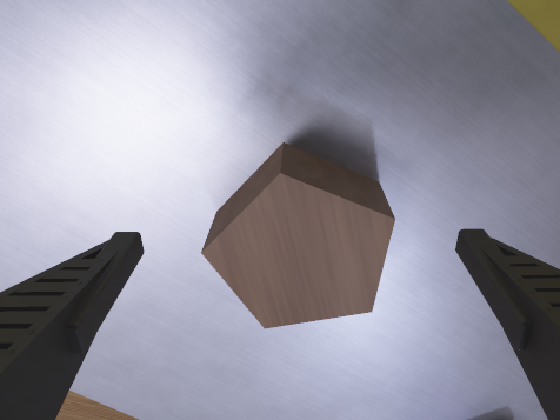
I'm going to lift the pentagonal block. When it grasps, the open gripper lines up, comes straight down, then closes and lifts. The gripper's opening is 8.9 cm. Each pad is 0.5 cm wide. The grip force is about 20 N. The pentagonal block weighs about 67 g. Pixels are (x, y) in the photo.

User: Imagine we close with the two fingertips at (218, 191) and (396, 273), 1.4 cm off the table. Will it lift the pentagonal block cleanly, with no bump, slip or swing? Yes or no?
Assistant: Yes
